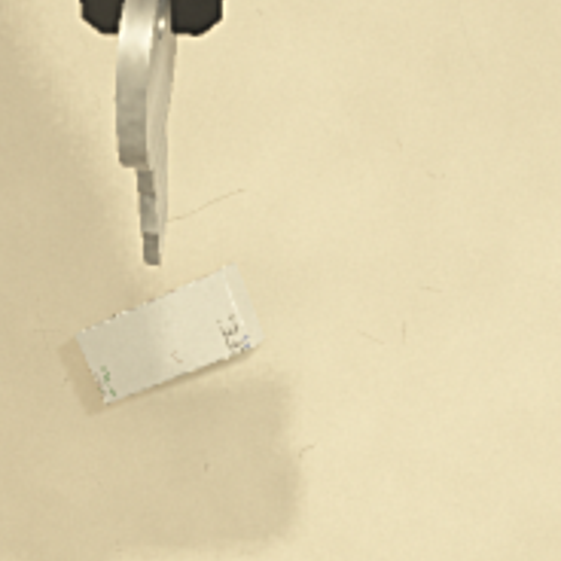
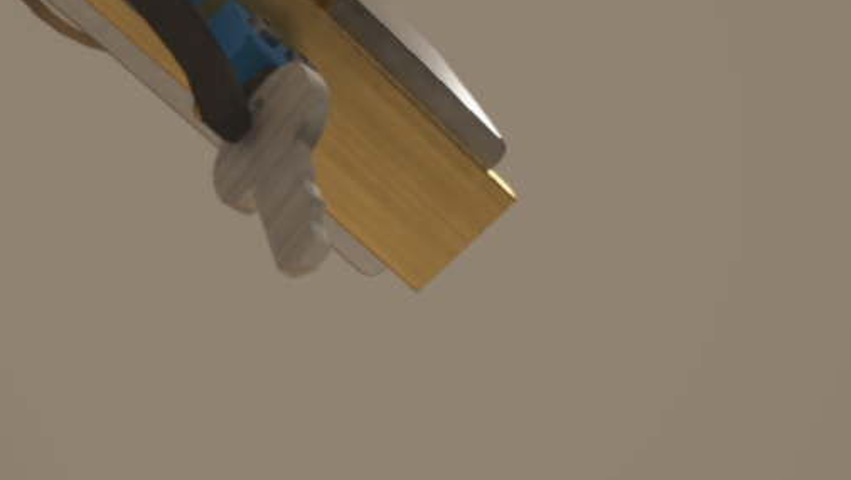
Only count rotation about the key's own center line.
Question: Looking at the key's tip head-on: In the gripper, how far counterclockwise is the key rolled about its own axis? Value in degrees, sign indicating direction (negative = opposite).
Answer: 9

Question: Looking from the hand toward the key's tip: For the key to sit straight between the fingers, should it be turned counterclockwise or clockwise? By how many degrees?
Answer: 9° counterclockwise

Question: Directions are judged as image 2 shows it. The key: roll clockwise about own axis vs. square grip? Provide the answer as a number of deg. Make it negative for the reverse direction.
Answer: -9

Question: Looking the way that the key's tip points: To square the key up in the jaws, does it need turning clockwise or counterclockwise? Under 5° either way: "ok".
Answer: counterclockwise
